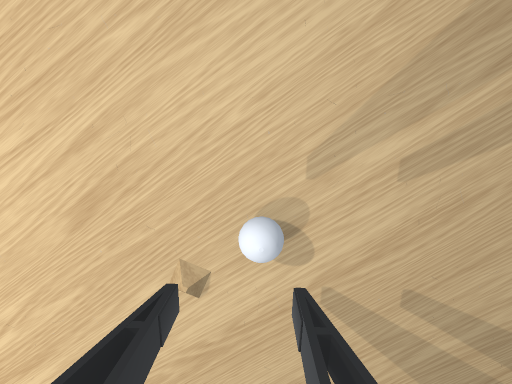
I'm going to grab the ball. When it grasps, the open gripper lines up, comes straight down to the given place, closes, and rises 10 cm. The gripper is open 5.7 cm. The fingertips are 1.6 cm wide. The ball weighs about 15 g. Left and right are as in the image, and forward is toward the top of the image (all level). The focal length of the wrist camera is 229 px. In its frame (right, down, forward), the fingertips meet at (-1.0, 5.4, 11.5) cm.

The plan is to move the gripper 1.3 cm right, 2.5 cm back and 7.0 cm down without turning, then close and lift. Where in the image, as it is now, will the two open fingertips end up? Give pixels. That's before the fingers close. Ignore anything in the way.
(225, 267) and (294, 270)

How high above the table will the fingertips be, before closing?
2.1 cm

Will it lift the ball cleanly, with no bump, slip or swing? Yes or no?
No

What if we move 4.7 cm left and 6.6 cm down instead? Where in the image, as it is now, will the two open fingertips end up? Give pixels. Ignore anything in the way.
(149, 240) and (221, 242)
